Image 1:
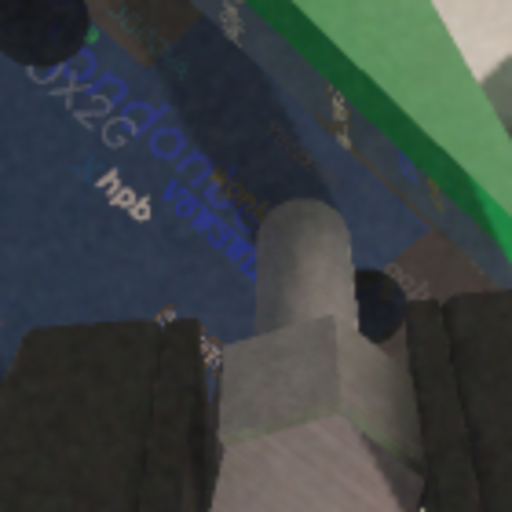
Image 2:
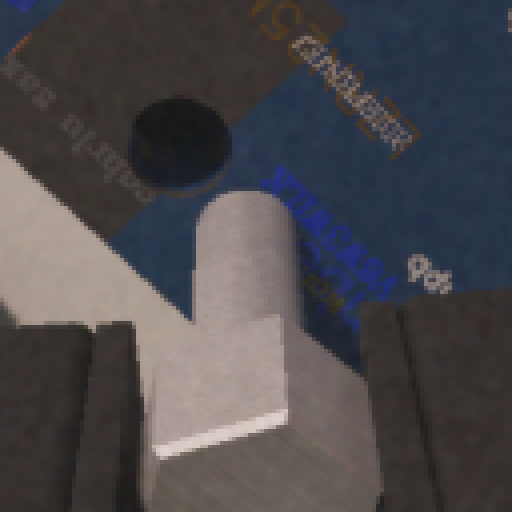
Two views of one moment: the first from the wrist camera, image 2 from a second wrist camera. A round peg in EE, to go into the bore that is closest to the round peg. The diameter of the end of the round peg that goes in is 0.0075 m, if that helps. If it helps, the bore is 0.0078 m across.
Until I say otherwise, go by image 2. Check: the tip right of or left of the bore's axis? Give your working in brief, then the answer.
Tip at (246, 235), bore at (179, 148)
Gap along the axis ≈ 0.4 mm
Pushed straight in, it lands at (246, 233)
Its miss has a component of 70.6 px right
Scale that way ≈ 13.57 px/mm
Offset = 70.6 / 13.57 = 5.2 mm
Answer: right
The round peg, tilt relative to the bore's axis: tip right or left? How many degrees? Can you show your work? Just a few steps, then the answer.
Tip at (246, 235)
30 mm back along its center line: (254, 451)
If it were straight, that would be at (249, 423)
The difference has a component of 6.6 px right
At about 17.24 px/mm, that's 6.6 / 17.24 = 0.4 mm
Its back end leans asin(0.4 / 30) = 1° that way, so its tip points left
Answer: 1° left
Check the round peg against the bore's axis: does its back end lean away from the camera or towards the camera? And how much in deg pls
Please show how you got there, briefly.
Tip at (246, 235)
30 mm back along its center line: (254, 451)
If it were straight, that would be at (249, 423)
The difference has a component of 28.5 px away from the camera
At about 15.25 px/mm, that's 28.5 / 15.25 = 1.9 mm
Its back end leans asin(1.9 / 30) = 4° that way, so its tip points towards the camera
Answer: 4° away
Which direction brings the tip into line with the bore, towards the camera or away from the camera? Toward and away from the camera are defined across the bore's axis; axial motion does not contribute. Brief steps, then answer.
Image 2: tip at (246, 235), bore at (179, 148)
Image 1: tip at (303, 240), bore at (361, 308)
Let g be the gap along the axis, d the offset away from image 2's camera, and s the offset to the right in image 2
s ≈ 5.2 mm
In image 2 it looks 6.0 mm out along the axis: 0.32 g + 0.95 d - 0.06 s = 6.0
In image 1 it looks -6.0 mm out along the axis: 0.52 g - 0.84 d - 0.14 s = -6.0
Solving: g = 0.4 mm, d = 6.5 mm
Answer: towards
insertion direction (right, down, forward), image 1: [-0.08, -0.45, 0.89]
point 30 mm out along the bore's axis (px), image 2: (162, 315)
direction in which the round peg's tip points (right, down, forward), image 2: [-0.07, -0.39, 0.92]
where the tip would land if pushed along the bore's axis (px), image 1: (303, 238)
